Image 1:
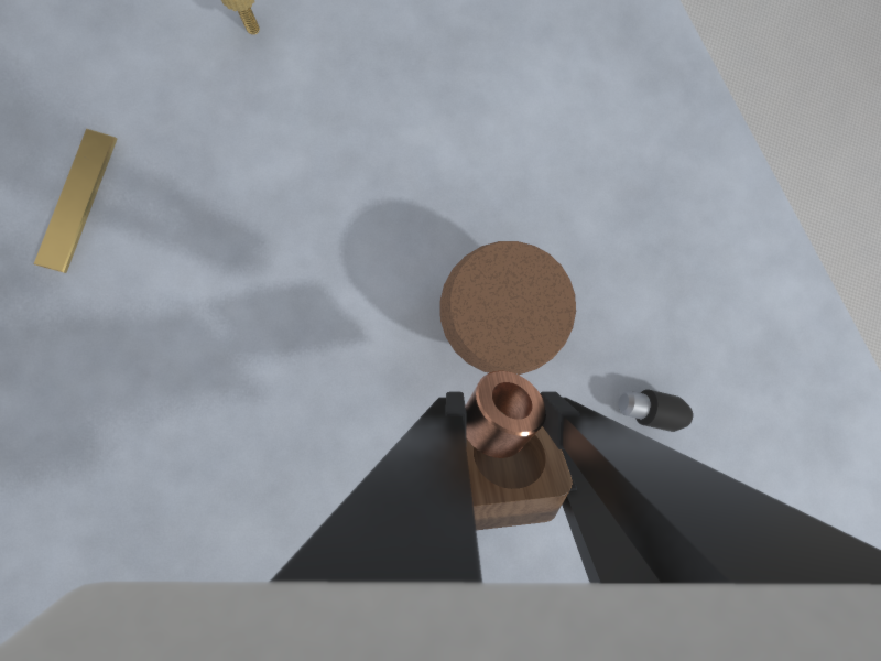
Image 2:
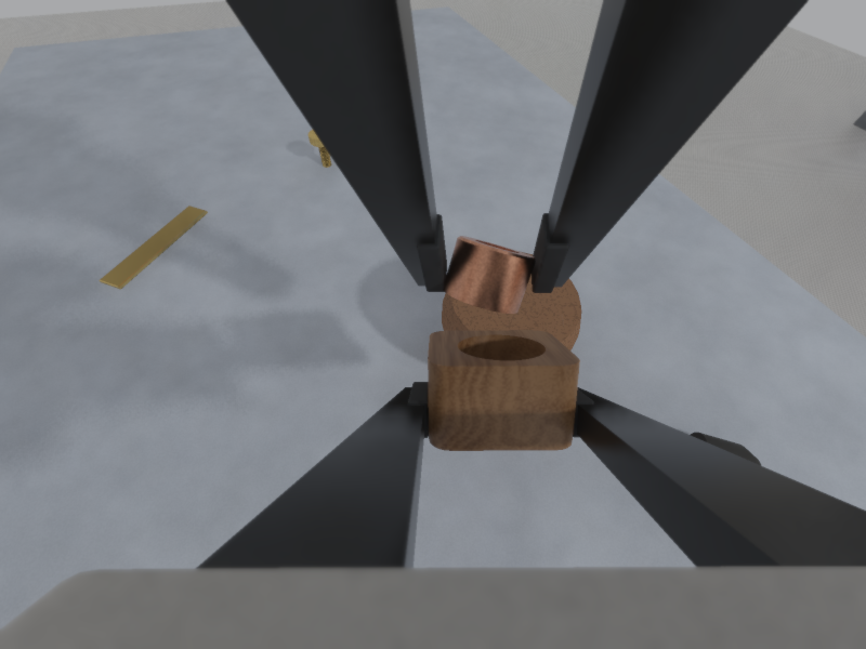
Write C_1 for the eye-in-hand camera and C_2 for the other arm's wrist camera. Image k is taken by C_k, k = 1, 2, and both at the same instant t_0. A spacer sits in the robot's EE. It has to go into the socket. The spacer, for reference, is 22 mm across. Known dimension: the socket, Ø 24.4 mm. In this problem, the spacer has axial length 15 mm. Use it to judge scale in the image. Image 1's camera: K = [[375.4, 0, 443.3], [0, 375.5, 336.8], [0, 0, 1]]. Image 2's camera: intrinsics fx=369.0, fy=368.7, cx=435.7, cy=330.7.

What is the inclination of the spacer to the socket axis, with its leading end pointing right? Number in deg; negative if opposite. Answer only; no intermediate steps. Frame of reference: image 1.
-16
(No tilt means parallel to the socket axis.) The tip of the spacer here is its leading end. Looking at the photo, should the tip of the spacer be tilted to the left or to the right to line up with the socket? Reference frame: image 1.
To the right.
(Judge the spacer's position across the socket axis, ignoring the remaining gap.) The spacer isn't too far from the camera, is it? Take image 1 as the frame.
Yes, it is.
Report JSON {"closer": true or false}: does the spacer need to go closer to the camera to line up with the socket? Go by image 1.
{"closer": true}
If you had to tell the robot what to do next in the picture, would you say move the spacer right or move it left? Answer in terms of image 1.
I'd say move it right.
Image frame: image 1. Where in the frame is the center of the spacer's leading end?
[493, 425]
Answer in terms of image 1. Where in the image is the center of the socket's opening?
[509, 453]
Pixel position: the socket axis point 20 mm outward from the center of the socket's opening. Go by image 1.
[516, 421]
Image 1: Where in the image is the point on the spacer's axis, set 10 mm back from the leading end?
[505, 409]
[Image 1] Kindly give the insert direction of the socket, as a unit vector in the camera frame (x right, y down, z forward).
[0.01, 0.70, 0.71]
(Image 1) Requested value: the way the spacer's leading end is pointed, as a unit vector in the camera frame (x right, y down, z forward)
[-0.26, 0.65, 0.71]
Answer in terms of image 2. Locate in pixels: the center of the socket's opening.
[500, 346]
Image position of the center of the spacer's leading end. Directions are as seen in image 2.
[480, 299]
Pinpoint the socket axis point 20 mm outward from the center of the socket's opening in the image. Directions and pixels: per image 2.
[503, 274]
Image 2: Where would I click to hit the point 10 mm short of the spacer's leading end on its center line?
[491, 264]
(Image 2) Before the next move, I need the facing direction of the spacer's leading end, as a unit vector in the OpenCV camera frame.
[-0.26, 0.92, 0.30]
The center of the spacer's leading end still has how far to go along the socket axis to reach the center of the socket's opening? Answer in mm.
12.8 mm
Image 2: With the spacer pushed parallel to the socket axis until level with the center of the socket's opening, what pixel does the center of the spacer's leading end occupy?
[479, 342]
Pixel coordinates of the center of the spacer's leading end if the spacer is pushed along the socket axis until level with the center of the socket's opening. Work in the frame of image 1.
[490, 445]
